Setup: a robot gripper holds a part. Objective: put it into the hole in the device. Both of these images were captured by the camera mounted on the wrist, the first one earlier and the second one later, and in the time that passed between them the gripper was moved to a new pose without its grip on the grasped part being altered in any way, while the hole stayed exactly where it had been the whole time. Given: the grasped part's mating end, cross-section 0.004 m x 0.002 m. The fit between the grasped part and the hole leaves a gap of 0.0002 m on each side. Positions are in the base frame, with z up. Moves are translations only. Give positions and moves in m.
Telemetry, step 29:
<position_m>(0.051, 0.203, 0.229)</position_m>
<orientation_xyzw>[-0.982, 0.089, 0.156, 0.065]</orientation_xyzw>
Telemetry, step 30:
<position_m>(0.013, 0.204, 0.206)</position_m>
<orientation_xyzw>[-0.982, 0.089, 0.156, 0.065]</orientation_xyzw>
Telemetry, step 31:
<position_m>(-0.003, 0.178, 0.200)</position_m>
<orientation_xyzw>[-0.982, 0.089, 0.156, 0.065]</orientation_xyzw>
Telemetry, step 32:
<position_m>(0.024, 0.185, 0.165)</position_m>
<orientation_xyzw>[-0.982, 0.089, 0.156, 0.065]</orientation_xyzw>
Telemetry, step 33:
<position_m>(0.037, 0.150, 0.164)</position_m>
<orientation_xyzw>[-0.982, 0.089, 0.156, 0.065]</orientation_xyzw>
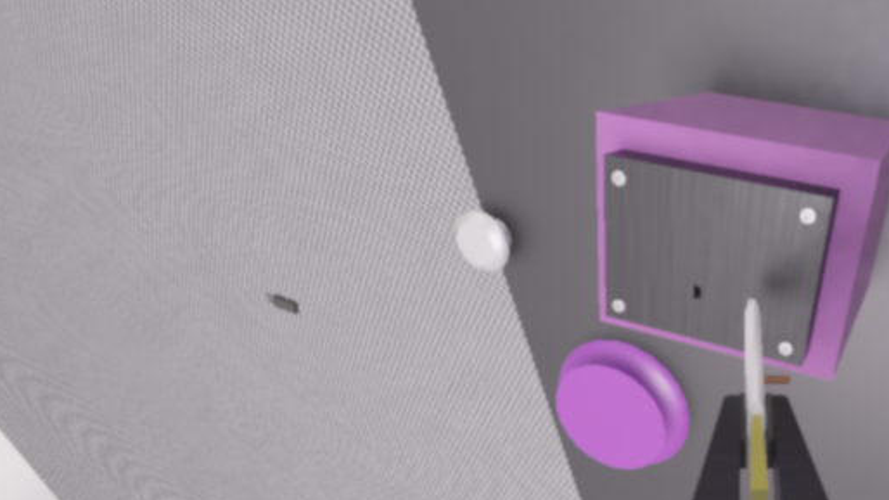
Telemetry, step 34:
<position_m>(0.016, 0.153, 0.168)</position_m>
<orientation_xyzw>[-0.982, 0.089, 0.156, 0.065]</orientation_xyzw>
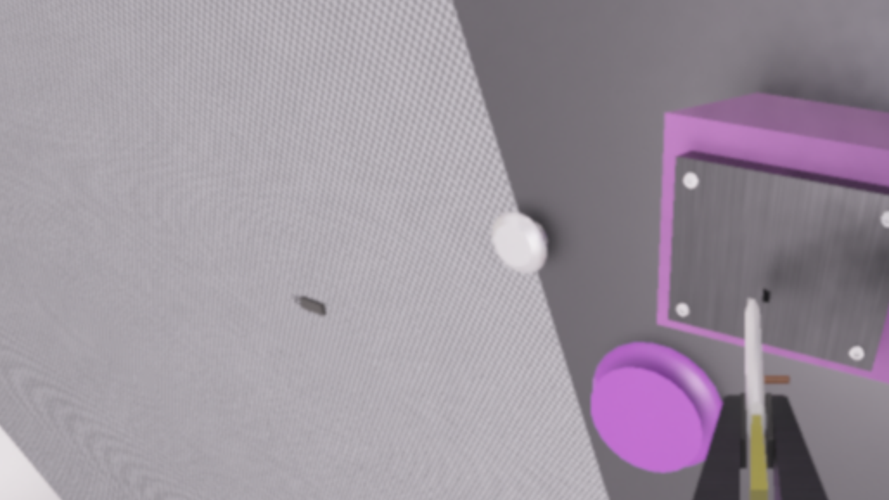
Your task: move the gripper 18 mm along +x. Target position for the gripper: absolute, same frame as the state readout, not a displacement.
(0.034, 0.153, 0.168)
